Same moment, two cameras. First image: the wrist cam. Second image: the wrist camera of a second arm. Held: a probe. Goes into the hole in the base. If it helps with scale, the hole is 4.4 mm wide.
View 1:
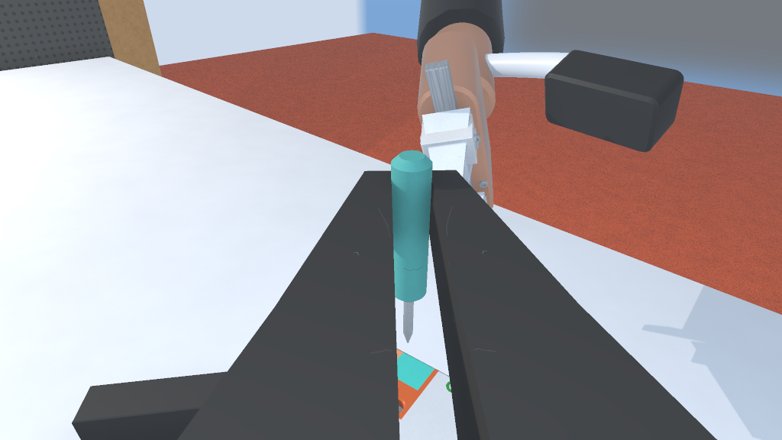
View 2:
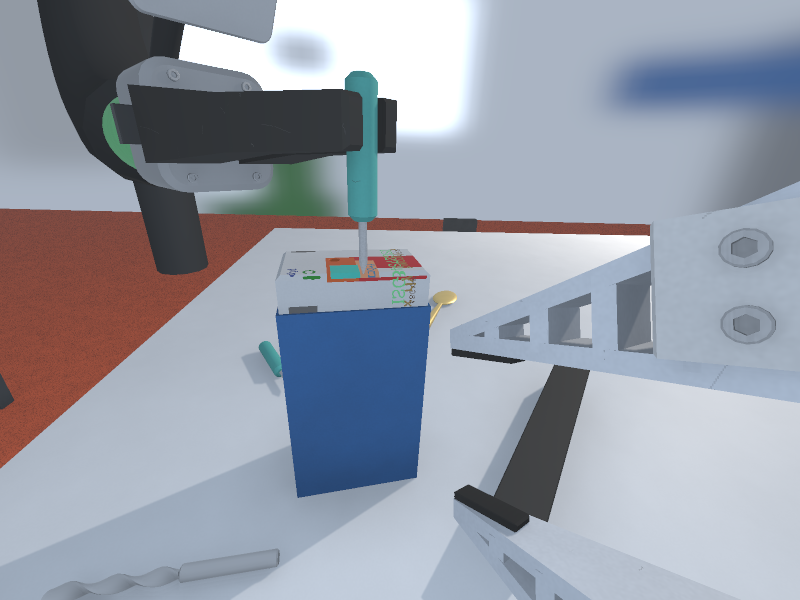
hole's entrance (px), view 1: (396, 405)
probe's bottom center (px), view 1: (407, 342)
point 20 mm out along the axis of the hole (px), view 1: (397, 354)
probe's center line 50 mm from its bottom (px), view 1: (410, 209)
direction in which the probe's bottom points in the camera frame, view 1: [0.01, 0.85, 0.53]
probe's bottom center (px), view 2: (363, 274)
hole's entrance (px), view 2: (334, 259)
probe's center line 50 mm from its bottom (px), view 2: (361, 128)
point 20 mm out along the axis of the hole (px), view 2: (332, 212)
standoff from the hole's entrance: 1 mm
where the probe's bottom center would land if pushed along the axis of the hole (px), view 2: (363, 275)
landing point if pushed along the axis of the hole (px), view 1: (407, 343)
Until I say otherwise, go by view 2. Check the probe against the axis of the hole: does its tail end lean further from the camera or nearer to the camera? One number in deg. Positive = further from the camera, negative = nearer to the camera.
2
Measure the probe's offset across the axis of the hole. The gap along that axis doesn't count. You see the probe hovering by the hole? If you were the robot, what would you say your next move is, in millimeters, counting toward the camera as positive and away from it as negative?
-20 mm
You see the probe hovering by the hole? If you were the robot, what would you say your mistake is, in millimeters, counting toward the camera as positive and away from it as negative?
+20 mm
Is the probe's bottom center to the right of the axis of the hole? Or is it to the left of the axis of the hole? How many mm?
right, 12 mm
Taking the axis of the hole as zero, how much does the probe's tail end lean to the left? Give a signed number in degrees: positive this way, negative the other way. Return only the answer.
0
